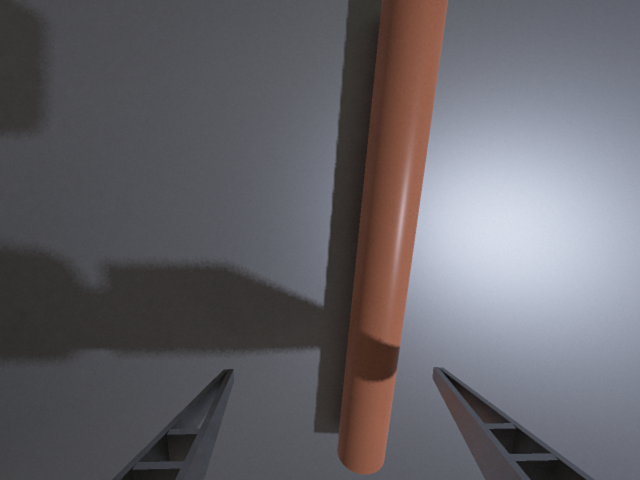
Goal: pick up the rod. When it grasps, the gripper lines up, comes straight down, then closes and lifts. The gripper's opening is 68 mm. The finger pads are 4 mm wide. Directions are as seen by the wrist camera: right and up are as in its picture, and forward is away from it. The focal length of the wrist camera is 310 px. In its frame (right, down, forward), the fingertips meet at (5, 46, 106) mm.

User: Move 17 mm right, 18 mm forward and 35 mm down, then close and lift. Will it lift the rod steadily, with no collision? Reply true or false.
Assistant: true

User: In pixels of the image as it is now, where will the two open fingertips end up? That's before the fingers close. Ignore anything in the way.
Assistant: (289, 445) and (459, 441)
